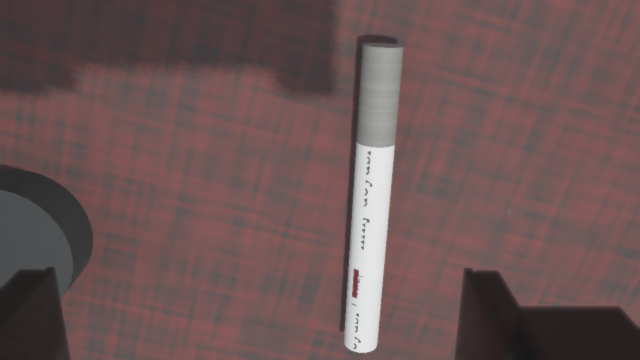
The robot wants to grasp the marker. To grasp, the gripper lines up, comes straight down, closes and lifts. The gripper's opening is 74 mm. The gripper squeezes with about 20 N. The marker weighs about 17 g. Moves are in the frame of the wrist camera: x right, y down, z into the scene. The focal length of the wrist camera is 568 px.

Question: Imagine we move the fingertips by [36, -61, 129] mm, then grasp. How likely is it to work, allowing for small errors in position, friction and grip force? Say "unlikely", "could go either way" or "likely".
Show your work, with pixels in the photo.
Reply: Open fingertips: [291, 94] and [468, 95]
Their height above the table: 4 mm
Way in: clear.
The fingers overlap it by 12 mm from their tips.
Width at the pads: 16 mm
Once gripped, the pads press on it head-on.
Weight: about 17 g
Center of mass: [370, 207], 49 mm horizontally from the middle of where it's gripped
The pads can hold that.
Answer: likely

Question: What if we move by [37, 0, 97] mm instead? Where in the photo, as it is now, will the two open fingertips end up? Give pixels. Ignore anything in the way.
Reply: [290, 252] and [495, 252]

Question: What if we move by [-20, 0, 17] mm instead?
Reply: [7, 299] and [347, 299]

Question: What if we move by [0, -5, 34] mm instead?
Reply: [125, 264] and [425, 265]

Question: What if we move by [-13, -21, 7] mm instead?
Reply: [14, 203] and [383, 204]

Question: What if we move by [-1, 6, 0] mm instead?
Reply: [61, 352] and [455, 352]

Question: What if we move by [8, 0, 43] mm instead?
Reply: [168, 278] and [448, 279]
